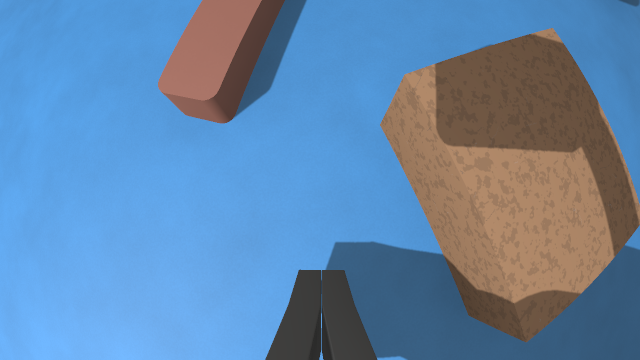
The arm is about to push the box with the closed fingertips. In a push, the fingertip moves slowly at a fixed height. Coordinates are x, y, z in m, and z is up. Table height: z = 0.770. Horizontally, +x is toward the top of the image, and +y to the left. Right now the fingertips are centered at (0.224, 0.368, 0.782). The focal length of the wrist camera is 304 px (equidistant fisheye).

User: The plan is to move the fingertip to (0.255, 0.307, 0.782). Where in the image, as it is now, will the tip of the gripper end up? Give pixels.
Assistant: (483, 203)

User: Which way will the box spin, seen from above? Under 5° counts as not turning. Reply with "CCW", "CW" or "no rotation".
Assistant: no rotation

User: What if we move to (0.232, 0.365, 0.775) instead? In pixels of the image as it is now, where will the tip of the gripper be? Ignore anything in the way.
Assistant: (331, 271)
